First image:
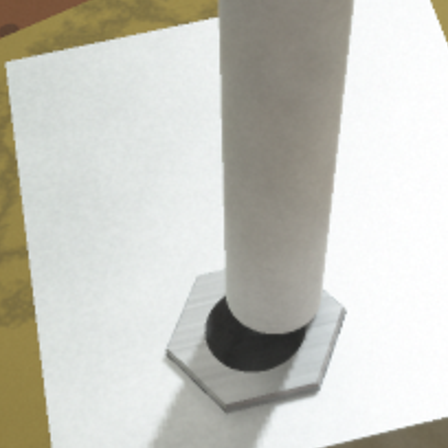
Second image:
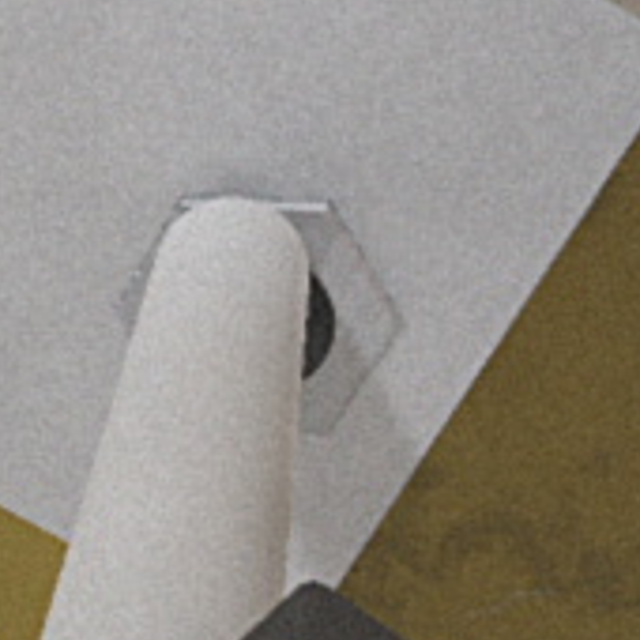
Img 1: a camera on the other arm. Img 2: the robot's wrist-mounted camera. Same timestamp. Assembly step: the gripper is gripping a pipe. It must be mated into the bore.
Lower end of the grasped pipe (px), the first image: [273, 293]
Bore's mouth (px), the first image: [255, 327]
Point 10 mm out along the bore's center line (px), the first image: [244, 283]
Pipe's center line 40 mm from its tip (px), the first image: [283, 60]
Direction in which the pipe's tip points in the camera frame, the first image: [-0.10, 0.50, 0.86]
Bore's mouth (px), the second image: [256, 320]
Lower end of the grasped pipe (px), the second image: [232, 271]
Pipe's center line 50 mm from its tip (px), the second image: [174, 583]
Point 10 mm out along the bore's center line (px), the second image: [236, 382]
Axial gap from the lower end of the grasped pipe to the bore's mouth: 1.0 mm
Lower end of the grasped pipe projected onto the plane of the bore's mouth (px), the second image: [234, 266]
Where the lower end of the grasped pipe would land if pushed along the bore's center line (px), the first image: [274, 297]
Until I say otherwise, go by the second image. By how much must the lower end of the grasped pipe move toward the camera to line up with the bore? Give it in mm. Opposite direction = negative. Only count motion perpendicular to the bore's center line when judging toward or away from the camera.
-3.9
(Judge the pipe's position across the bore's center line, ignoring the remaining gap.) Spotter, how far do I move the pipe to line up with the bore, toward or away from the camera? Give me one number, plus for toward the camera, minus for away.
-3.9 mm
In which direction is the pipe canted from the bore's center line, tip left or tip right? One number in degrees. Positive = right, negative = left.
-3
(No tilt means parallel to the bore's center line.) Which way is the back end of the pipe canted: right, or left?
It's canted right.
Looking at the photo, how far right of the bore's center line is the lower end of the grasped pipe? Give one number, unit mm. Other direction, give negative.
-3.0
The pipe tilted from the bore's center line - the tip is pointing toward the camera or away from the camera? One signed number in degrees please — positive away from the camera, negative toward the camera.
+7
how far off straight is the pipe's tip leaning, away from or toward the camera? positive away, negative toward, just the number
+7°
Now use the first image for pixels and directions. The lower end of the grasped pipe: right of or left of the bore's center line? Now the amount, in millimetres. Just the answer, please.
Right, 3.2 mm
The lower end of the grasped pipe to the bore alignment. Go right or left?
Left
